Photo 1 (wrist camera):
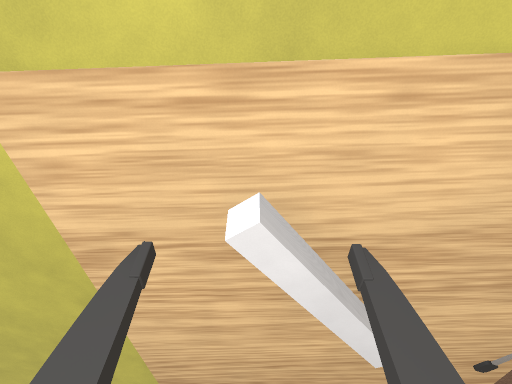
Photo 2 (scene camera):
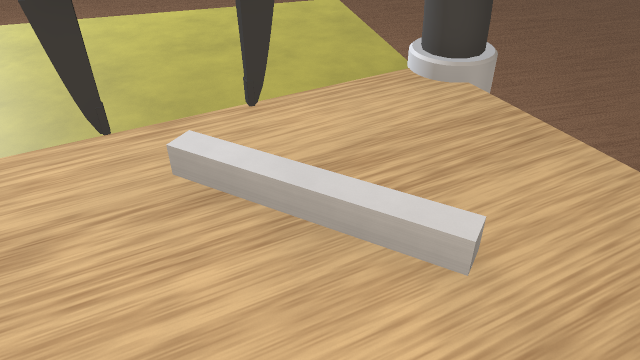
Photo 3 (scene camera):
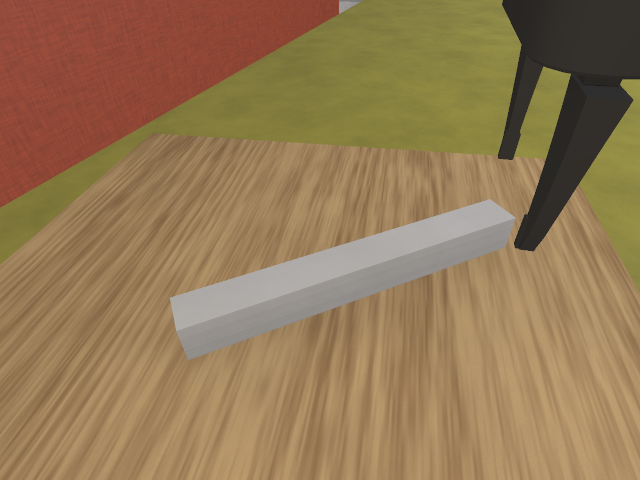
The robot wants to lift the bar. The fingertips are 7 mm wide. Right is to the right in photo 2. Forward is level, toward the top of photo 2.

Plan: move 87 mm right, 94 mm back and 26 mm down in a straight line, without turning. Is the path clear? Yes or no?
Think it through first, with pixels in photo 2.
Path of the gripper's tip: [182, 117] to [302, 232]
Height above the table: 38 mm to 12 mm
After 94 mm, a finger hits the bar at [338, 173].
Answer: No
